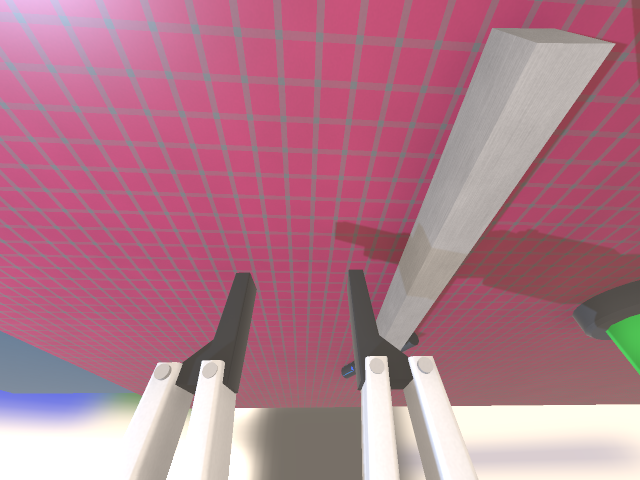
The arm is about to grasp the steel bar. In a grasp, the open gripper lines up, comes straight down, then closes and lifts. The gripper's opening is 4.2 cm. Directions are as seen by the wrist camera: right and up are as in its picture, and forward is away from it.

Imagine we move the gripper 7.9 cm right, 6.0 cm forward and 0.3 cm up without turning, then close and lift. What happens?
It's held firmly, and lifts cleanly.

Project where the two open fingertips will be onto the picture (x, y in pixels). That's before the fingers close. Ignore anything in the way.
[391, 262] and [452, 261]

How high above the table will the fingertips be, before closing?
0.6 cm
